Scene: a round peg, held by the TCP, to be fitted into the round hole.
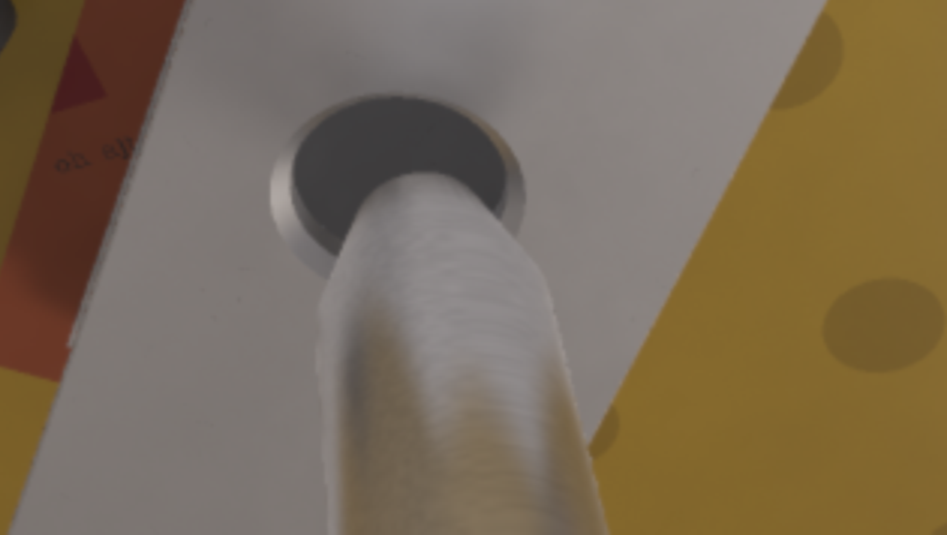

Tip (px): [418, 222]
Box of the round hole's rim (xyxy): [288, 107, 508, 285]
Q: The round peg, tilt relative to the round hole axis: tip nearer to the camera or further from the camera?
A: Nearer
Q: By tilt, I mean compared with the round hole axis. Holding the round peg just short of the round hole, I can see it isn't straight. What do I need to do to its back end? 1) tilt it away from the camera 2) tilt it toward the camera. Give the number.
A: 2
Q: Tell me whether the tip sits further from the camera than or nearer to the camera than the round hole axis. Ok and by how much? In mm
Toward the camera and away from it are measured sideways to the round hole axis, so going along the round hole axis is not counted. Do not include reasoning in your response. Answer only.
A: Nearer, 3.3 mm
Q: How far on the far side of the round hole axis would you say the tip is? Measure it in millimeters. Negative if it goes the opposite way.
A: -3.3
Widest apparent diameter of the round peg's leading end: 128 px
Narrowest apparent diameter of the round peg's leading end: 97 px
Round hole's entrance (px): [398, 198]
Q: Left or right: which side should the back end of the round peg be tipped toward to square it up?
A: Left
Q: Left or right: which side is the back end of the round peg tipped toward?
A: Right
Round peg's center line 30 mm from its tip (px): [452, 439]
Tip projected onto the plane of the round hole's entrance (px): [421, 176]
